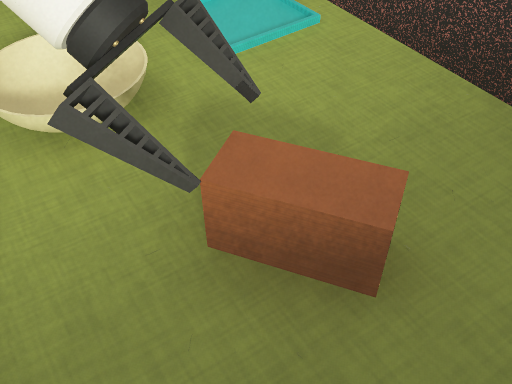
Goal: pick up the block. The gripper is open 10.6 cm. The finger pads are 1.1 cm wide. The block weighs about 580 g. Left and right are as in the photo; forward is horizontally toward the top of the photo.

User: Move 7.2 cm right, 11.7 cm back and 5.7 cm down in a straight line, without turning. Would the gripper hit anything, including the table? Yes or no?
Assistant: Yes
